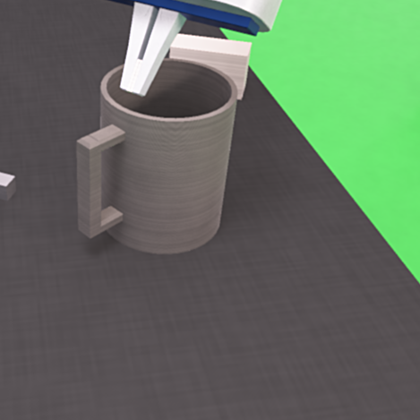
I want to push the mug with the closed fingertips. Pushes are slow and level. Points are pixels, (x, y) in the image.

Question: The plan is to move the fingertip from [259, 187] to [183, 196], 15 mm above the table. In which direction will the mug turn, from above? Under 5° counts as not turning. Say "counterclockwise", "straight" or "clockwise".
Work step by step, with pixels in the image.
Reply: In the image, it goes mostly left.
The center of mass is at [156, 167]. Projected to the push's height, it's at [154, 200].
The push's line passes through the center of mass.
Pushing left, through the center of mass, slides it with almost no turn.
Answer: straight
